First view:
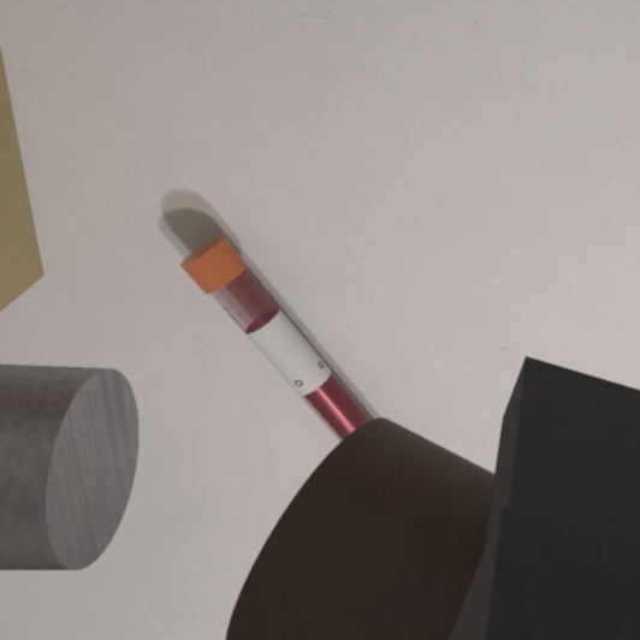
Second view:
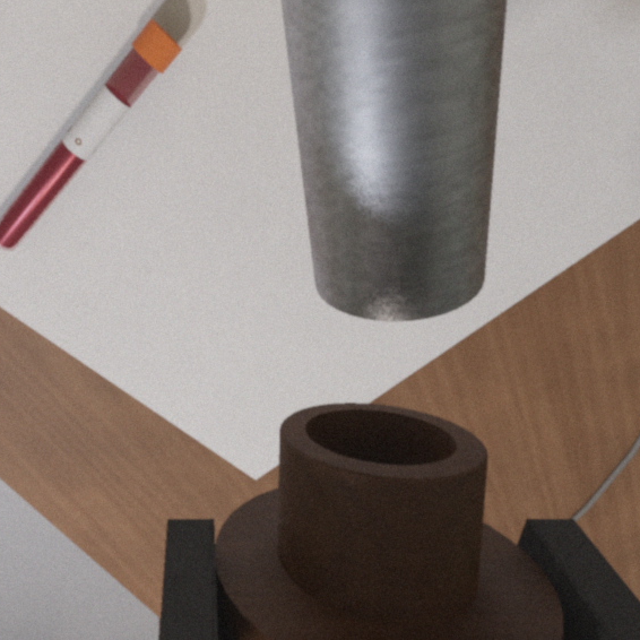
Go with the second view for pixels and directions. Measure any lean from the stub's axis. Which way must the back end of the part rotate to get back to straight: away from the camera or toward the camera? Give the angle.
Away from the camera, 27°
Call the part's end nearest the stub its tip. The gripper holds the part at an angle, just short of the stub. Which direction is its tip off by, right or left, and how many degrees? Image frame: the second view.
Right, 5 degrees
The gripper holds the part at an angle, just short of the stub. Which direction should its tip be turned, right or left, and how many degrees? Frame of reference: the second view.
Left, 5 degrees
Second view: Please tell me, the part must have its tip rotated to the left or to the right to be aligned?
To the left.
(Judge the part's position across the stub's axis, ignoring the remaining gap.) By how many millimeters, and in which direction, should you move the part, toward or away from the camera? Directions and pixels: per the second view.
6.2 mm away from the camera
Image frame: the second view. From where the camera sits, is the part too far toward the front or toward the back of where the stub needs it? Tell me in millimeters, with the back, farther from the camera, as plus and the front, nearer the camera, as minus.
-6.2 mm
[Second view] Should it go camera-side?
No.
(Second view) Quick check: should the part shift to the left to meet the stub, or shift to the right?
It should shift to the right.
